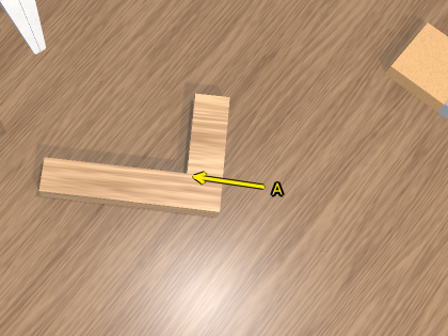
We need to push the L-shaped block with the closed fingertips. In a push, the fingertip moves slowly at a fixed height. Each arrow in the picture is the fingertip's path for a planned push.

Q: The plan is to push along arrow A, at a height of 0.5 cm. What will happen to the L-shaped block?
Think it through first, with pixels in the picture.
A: The push goes from (262, 186) to (195, 176).
In the picture, it goes mostly left.
The center of mass is at (156, 171).
The push's line passes through the center of mass.
Pushing left, through the center of mass, slides it with almost no turn.
Answer: It slides along with almost no turn.
